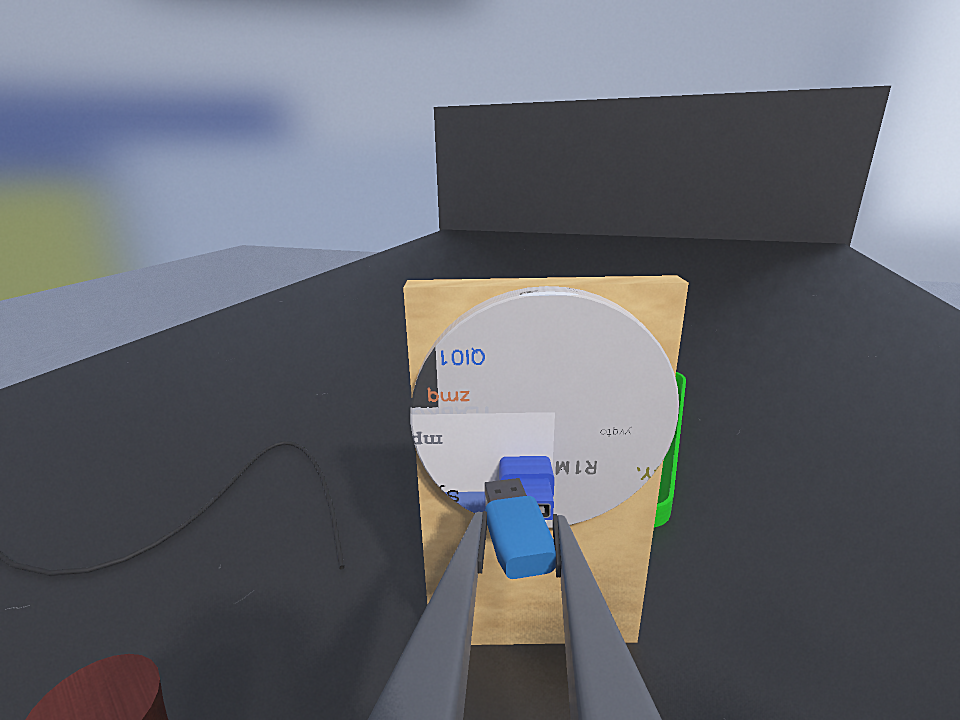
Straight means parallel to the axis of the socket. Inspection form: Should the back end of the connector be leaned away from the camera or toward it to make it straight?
The back end should be leaned 2° toward the camera.
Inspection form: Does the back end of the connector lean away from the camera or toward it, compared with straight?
The back end leans 2° away from the camera.
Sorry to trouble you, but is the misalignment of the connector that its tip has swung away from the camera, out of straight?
No
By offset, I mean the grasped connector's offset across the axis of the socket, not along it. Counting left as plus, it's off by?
8.8 mm
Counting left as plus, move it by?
-8.8 mm
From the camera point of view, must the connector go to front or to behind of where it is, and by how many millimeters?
To behind, 12.8 mm
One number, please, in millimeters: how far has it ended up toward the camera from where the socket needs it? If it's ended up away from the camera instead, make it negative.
+12.8 mm
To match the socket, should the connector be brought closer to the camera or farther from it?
Farther
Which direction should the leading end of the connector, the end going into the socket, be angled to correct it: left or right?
right
